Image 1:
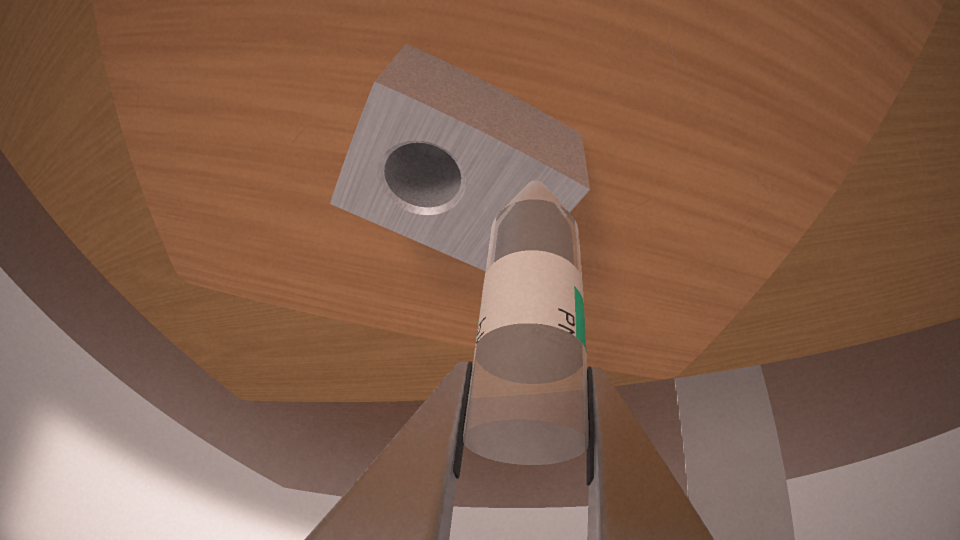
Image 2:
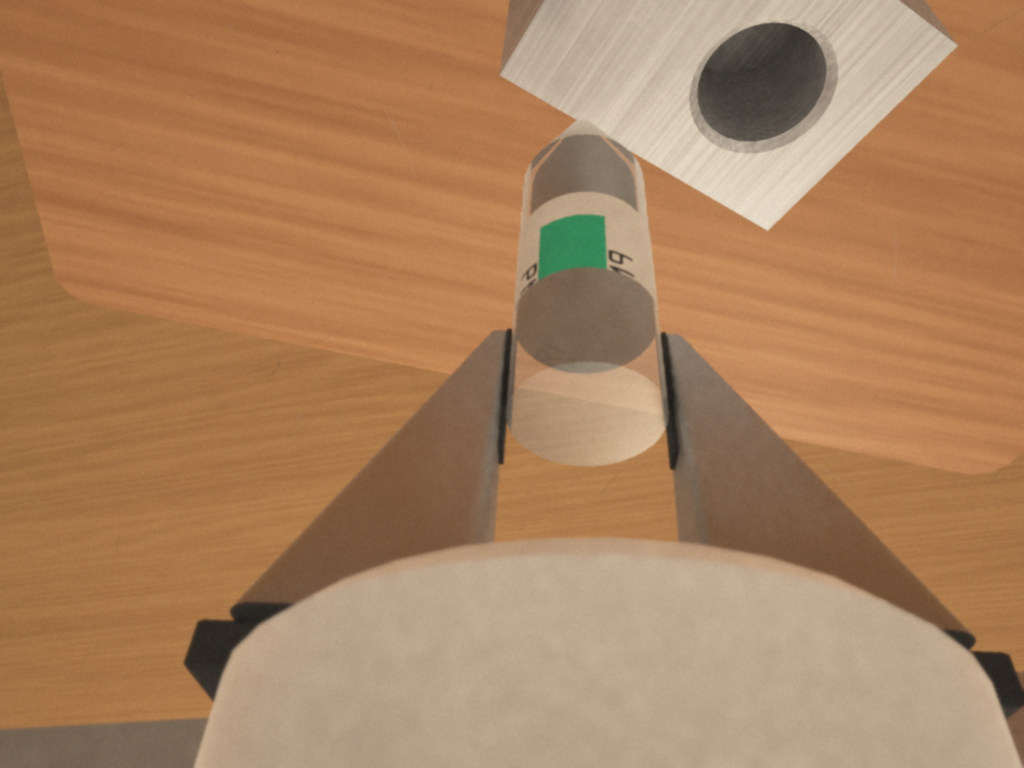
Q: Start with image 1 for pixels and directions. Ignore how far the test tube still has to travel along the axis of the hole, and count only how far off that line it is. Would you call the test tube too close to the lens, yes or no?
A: Yes
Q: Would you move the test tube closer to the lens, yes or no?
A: No
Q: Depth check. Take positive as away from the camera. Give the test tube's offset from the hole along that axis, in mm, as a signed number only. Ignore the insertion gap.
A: -13.7
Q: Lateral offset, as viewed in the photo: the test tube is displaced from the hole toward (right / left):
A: Right
